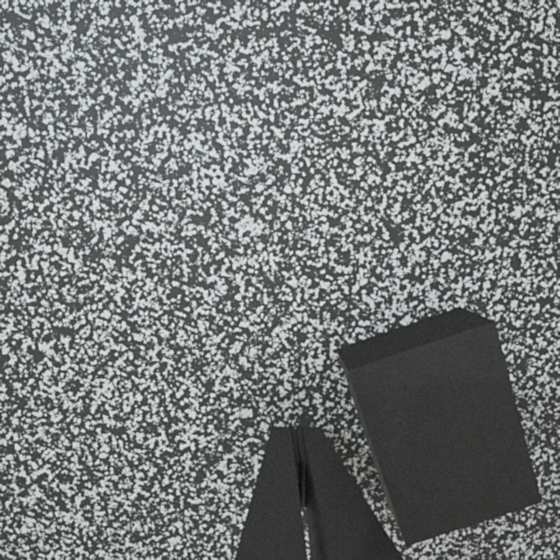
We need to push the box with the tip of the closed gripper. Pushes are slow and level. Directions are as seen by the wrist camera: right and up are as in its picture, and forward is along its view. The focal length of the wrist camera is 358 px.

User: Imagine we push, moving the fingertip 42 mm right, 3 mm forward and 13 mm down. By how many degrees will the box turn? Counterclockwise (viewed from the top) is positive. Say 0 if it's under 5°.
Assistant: 26

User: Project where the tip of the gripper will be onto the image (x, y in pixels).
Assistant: (404, 474)

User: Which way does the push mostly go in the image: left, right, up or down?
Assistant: right

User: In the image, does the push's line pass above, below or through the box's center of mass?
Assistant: Below it
